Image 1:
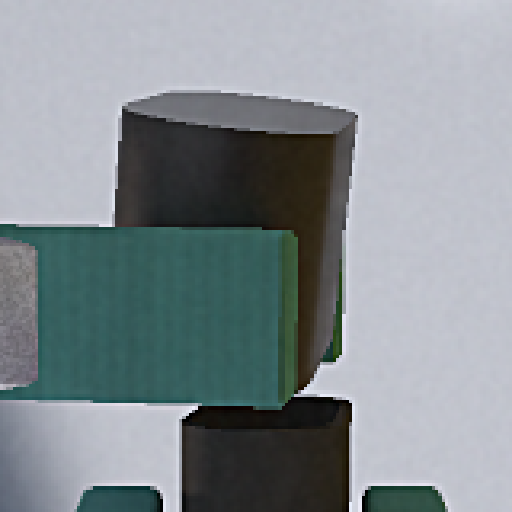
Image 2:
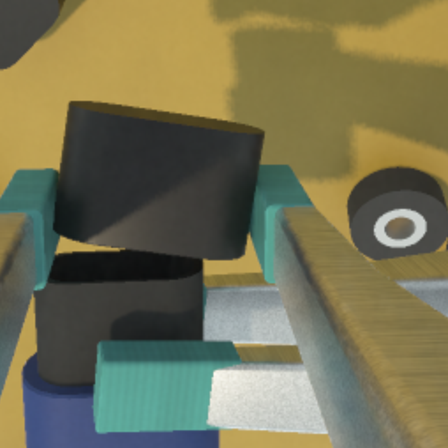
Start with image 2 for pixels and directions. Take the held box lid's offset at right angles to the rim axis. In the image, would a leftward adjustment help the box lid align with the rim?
Yes

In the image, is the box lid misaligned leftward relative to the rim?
No

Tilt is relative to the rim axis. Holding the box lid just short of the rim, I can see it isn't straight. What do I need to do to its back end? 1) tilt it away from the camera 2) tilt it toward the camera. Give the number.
2

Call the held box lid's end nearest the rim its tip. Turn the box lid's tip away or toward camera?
away

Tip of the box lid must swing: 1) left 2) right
2

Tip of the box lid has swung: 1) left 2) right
1

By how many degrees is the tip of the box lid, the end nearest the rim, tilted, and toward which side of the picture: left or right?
9° to the left

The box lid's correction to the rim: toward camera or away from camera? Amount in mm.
Away from camera, 4.6 mm.

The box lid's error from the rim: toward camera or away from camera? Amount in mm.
Toward camera, 4.6 mm.

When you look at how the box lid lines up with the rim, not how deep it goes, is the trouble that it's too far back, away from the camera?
No
